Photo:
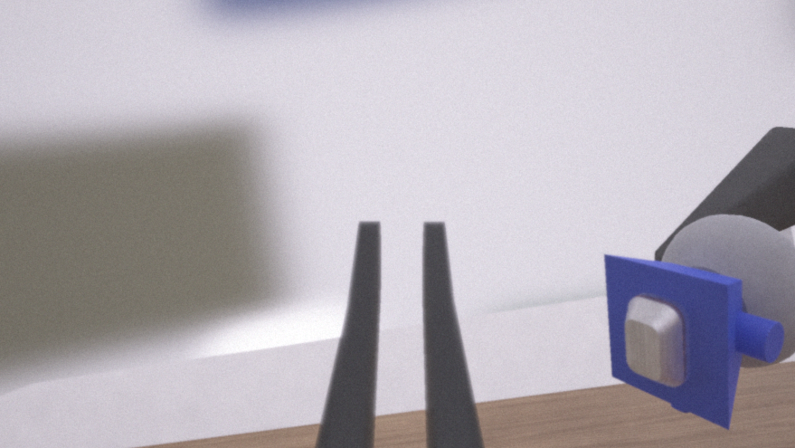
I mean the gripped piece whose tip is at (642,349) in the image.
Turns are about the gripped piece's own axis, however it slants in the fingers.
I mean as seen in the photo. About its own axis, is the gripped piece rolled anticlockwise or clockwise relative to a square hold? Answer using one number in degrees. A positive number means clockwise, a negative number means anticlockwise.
-4.0
